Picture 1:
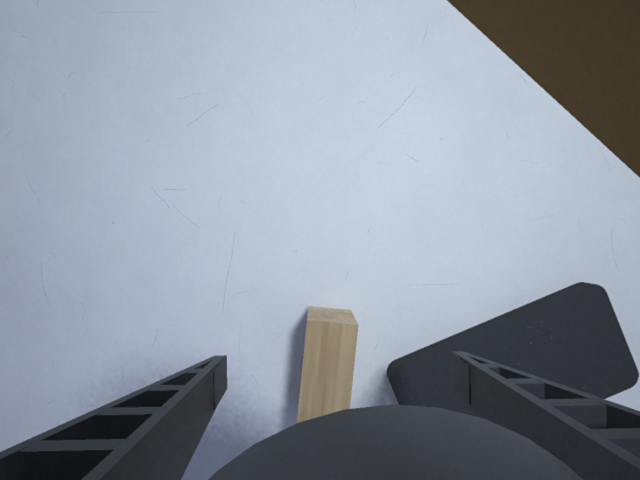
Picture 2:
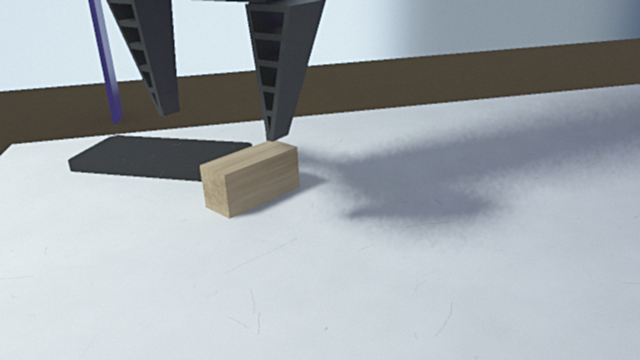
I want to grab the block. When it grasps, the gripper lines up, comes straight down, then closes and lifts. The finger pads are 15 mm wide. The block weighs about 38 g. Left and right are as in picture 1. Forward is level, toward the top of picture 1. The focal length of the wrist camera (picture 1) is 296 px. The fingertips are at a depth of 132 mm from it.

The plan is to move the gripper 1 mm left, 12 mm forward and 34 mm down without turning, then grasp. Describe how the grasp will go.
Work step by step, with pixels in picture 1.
Open fingertips: (244, 322) and (422, 319)
Their height above the table: 28 mm
Way in: clear.
The fingers overlap it by 5 mm from their tips.
Width at the pads: 28 mm
Once gripped, the pads press on it head-on.
Weight: about 38 g
Center of mass: (325, 370), 31 mm horizontally from the middle of where it's gripped
The pads can hold that.
Answer: It's held firmly, and lifts cleanly.
